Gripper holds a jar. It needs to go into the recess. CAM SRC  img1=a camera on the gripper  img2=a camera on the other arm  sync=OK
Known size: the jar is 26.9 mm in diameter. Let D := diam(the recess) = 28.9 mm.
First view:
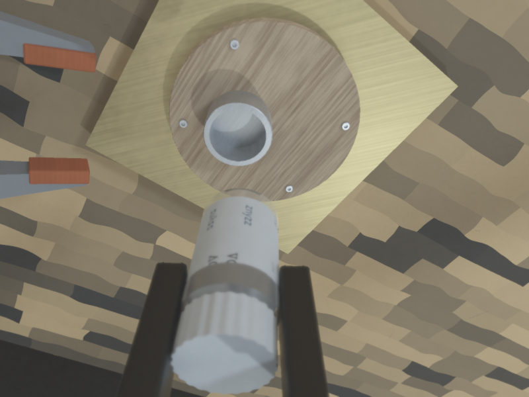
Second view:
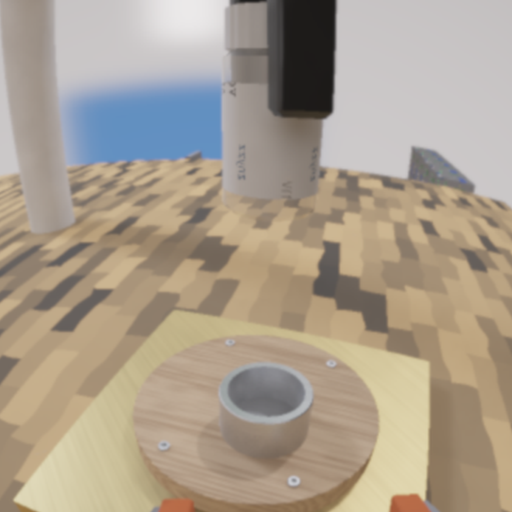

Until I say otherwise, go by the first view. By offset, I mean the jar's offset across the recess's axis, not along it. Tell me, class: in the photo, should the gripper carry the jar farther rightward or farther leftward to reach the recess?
It should carry it farther leftward.
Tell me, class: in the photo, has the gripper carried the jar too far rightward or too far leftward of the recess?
It has carried it too far rightward.
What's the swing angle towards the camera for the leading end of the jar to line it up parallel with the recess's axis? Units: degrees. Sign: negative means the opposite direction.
-1
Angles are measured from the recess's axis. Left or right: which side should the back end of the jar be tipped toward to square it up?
Right
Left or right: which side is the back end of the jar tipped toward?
Left
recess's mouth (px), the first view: (237, 136)
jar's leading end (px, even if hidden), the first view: (240, 215)
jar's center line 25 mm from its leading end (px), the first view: (235, 265)
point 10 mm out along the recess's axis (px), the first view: (237, 145)
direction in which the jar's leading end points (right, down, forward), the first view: [0.02, -0.58, 0.82]
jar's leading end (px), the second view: (269, 208)
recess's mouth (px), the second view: (266, 390)
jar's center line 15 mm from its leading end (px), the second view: (271, 160)
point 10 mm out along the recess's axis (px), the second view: (267, 368)
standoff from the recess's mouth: 66.3 mm
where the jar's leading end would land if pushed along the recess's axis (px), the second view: (262, 383)
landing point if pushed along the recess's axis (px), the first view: (245, 136)
